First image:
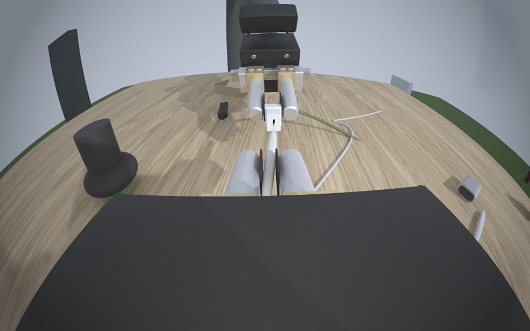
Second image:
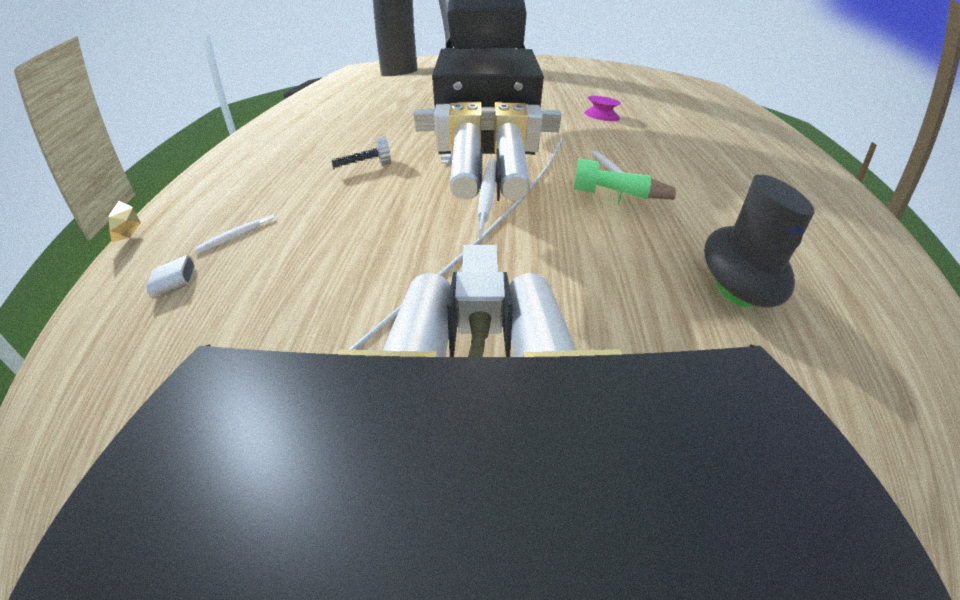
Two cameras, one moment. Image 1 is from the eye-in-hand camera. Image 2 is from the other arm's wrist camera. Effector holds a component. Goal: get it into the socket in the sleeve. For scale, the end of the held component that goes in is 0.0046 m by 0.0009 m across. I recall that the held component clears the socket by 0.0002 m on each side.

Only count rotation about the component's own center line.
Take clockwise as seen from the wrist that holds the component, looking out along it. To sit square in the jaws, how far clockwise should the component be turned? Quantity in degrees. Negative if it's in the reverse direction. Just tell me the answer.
-2.4
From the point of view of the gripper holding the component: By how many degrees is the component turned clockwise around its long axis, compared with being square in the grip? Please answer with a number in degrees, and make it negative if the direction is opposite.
2.4
